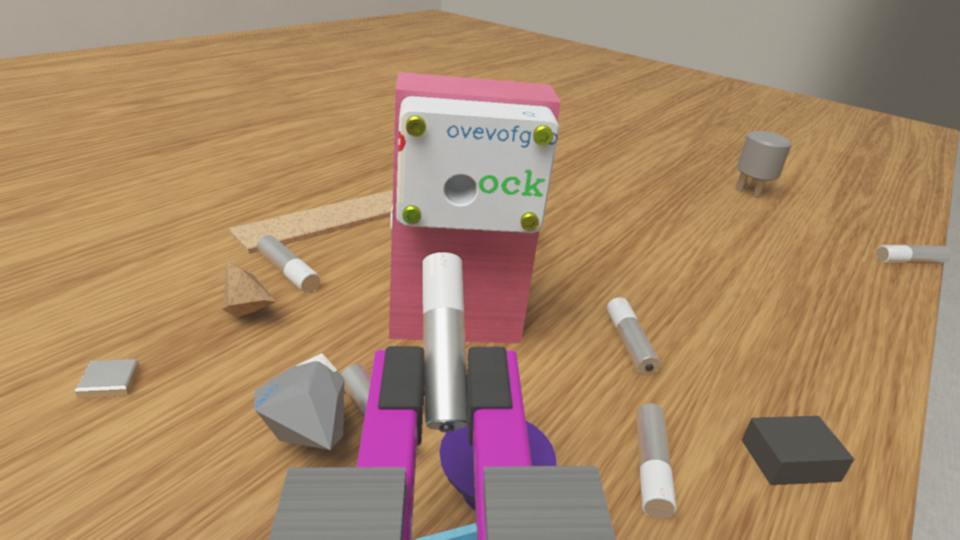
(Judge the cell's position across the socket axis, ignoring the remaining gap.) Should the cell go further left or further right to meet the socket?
right

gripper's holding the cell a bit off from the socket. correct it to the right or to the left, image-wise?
to the right

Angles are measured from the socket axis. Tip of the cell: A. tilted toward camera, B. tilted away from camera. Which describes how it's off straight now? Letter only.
A

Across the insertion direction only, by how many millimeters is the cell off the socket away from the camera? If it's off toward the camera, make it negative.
-5.4 mm
